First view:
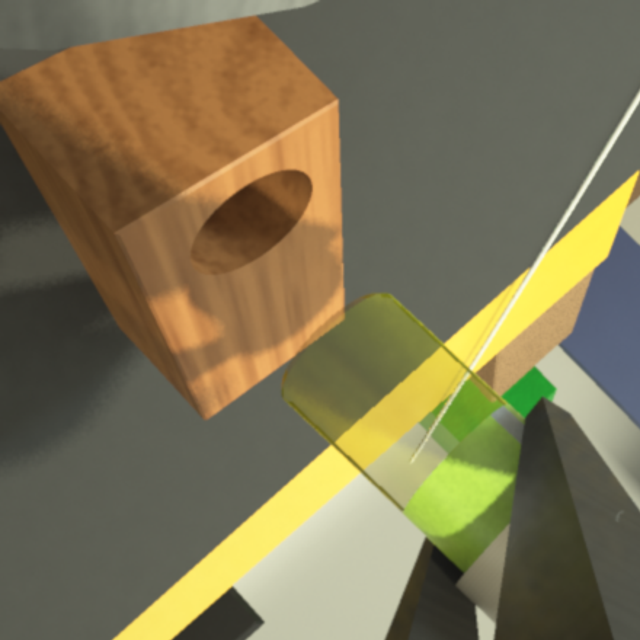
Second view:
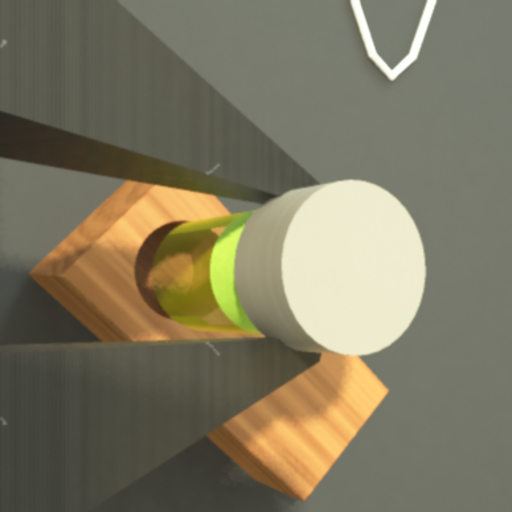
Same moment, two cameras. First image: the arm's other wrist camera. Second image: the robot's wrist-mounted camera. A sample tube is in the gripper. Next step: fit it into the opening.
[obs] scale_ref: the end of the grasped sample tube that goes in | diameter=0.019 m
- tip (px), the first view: (333, 342)
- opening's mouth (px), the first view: (254, 223)
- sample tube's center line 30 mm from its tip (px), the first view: (502, 501)
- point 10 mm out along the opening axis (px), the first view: (302, 274)
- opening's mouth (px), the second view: (185, 271)
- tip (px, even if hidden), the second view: (203, 275)
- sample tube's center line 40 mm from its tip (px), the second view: (335, 269)
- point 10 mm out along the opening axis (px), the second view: (206, 272)
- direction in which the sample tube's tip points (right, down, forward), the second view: [-0.65, -0.02, 0.76]
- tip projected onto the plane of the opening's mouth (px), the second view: (157, 273)
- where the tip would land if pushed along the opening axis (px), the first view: (225, 227)

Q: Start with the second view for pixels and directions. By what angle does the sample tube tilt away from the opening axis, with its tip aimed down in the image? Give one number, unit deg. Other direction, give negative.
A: +2

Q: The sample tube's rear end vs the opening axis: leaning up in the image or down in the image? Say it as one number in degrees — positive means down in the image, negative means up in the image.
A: -2

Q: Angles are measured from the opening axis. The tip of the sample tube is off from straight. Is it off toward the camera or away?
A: toward

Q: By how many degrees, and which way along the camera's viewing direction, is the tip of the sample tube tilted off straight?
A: 2° toward the camera

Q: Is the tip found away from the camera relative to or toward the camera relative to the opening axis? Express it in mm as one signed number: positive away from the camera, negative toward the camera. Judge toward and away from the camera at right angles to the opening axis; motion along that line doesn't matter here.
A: -5.4

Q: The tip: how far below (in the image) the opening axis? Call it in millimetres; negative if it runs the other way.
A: +0.7

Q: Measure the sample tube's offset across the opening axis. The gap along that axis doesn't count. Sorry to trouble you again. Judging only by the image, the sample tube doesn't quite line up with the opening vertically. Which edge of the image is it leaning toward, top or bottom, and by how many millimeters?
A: Bottom, 0.7 mm

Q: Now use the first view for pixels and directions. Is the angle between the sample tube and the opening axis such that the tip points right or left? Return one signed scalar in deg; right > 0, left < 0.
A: -3

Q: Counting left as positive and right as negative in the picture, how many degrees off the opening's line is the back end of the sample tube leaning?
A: -3°
